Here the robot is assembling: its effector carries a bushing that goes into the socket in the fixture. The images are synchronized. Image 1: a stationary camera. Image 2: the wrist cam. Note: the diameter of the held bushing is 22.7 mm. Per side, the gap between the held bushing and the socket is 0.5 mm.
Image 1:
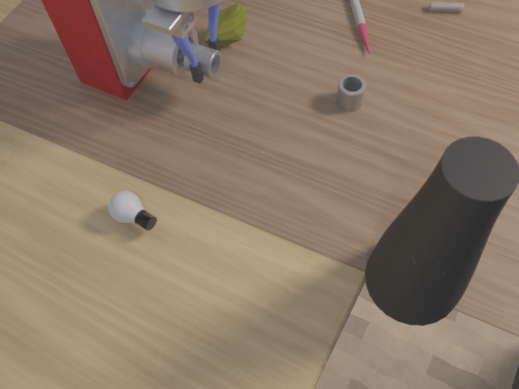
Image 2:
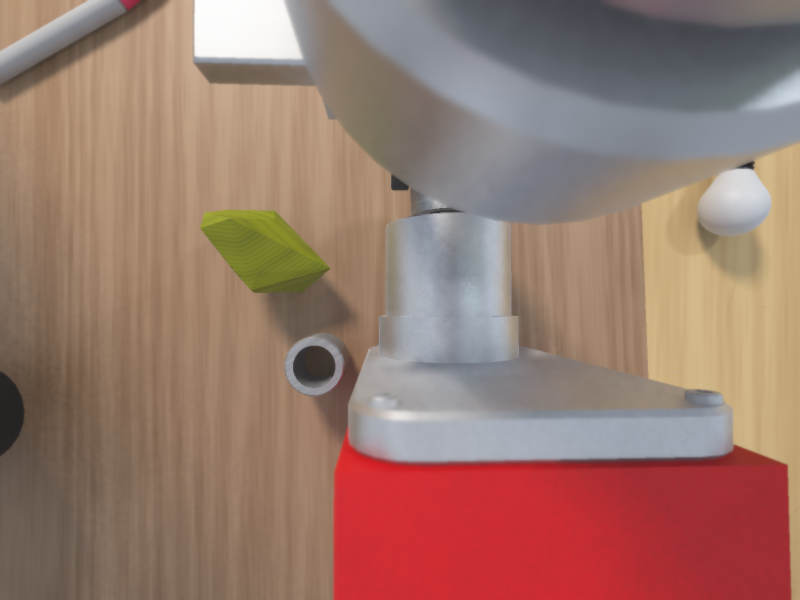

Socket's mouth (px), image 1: (185, 52)
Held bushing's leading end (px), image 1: (191, 57)
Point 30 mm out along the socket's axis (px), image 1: (218, 64)
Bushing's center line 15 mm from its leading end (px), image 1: (207, 62)
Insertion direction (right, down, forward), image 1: [-0.89, -0.38, 0.25]
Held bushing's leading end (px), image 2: (445, 215)
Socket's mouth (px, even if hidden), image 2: (446, 227)
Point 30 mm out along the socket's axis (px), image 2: (446, 135)
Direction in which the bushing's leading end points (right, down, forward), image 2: [0.03, 1.00, -0.01]
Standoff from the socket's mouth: 4.5 mm
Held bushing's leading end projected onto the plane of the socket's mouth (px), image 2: (445, 229)
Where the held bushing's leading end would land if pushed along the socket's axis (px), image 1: (186, 55)

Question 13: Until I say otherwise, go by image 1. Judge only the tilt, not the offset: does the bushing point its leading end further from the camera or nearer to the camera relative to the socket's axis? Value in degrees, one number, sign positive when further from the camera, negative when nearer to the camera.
0

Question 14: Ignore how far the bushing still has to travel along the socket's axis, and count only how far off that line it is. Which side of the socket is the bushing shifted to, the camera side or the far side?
The far side, 2.4 mm.

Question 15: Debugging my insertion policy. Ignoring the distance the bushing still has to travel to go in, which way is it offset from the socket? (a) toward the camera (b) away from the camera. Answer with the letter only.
b

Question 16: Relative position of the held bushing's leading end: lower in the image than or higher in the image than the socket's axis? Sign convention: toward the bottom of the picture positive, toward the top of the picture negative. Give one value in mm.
1.9

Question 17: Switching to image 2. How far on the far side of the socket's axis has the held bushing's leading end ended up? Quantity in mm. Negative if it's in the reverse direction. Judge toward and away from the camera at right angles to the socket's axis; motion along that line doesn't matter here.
3.0

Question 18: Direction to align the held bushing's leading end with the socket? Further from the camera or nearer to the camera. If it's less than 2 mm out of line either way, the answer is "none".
Nearer
